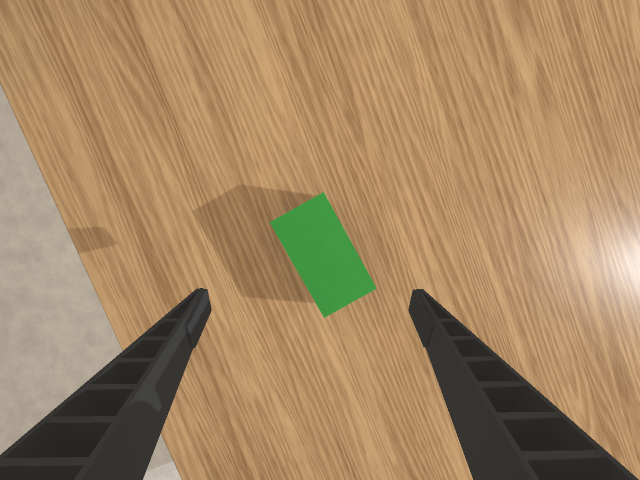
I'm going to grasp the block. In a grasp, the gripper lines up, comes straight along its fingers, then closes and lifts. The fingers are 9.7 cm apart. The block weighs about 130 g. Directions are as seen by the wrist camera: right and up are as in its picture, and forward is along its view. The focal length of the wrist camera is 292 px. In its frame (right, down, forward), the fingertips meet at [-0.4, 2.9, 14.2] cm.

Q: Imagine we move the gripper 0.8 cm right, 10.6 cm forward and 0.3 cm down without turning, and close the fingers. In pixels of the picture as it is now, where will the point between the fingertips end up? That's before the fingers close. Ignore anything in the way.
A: [324, 277]

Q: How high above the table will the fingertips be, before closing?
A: 1.0 cm

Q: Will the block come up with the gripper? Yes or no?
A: Yes

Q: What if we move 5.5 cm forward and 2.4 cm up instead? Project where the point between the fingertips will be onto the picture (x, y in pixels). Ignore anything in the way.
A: [313, 247]

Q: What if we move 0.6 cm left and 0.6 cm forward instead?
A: [300, 297]

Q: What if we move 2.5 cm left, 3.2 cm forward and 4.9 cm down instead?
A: [270, 370]

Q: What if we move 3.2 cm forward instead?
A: [312, 288]

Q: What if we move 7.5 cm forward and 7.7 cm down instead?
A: [314, 382]

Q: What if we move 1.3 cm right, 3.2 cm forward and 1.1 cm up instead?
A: [333, 270]

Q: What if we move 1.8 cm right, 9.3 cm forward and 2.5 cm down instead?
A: [337, 306]

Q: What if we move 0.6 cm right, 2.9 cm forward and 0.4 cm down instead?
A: [322, 296]
